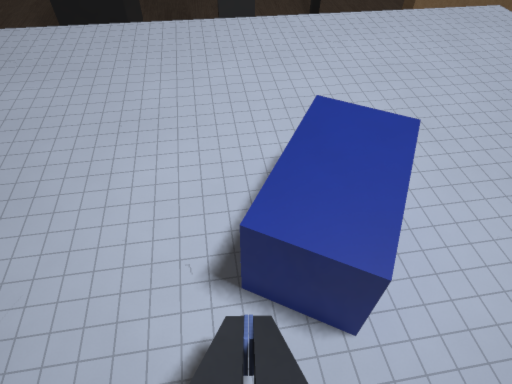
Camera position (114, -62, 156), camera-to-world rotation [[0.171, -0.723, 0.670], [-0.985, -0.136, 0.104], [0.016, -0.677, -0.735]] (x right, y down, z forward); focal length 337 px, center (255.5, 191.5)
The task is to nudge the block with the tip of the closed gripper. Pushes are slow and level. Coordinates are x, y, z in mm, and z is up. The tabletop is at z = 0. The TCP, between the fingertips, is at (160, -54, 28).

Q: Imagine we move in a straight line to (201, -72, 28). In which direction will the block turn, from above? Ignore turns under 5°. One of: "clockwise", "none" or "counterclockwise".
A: none

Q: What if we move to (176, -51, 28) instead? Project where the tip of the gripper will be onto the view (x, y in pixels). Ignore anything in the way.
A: (249, 289)
